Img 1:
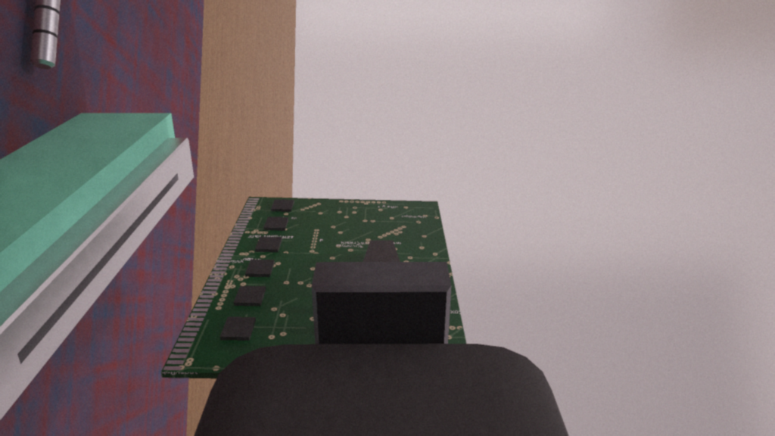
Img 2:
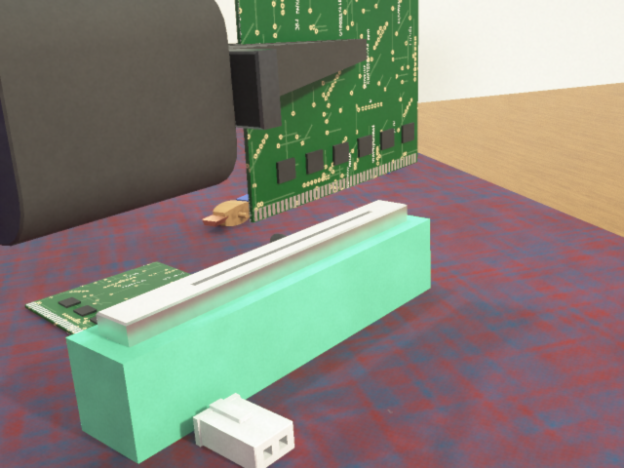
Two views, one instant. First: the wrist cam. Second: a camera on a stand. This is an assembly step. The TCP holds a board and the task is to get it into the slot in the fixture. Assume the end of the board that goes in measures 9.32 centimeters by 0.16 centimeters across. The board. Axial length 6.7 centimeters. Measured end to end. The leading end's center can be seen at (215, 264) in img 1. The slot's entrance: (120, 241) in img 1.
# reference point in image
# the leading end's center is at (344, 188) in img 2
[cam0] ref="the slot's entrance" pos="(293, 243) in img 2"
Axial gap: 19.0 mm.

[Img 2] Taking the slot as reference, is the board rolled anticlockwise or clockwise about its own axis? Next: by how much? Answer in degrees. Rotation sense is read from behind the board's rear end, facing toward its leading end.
1° anticlockwise
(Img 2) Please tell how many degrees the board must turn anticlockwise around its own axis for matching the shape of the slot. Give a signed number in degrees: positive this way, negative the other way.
-1
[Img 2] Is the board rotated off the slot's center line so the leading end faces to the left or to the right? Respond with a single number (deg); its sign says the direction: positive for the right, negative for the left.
-1
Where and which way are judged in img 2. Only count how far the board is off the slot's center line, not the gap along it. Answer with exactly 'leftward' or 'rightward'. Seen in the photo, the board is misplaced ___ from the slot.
rightward
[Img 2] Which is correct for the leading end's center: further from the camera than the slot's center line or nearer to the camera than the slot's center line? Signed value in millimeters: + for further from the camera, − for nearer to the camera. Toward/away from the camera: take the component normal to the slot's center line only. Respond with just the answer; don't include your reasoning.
0.6
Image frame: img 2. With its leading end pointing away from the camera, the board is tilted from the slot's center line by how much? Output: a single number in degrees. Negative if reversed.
1
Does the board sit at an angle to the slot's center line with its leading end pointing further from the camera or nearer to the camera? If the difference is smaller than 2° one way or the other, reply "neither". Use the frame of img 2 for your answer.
neither
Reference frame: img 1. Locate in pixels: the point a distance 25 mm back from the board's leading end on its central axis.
(303, 266)
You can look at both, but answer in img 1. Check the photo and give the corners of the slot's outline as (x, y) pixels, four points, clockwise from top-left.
(175, 174), (176, 181), (25, 358), (22, 348)
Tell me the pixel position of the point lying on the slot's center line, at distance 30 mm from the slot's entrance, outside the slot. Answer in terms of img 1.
(239, 241)
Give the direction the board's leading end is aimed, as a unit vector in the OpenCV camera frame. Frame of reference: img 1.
[-1.00, -0.02, -0.02]
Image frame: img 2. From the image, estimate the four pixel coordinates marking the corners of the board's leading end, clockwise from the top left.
(255, 220), (410, 163), (414, 163), (258, 221)
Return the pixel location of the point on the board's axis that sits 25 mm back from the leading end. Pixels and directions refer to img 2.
(343, 117)
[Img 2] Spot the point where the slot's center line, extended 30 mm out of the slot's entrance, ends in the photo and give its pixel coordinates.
(287, 161)
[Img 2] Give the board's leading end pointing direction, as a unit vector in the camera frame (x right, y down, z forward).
[0.03, 0.95, 0.32]
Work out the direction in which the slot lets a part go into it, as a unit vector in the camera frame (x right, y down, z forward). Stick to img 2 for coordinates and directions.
[0.05, 0.95, 0.30]
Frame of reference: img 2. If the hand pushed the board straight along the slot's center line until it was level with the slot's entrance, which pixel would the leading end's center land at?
(347, 239)
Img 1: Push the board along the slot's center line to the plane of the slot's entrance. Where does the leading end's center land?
(148, 265)
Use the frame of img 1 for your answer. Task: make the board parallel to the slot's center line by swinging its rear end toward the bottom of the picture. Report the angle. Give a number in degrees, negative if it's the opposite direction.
-1
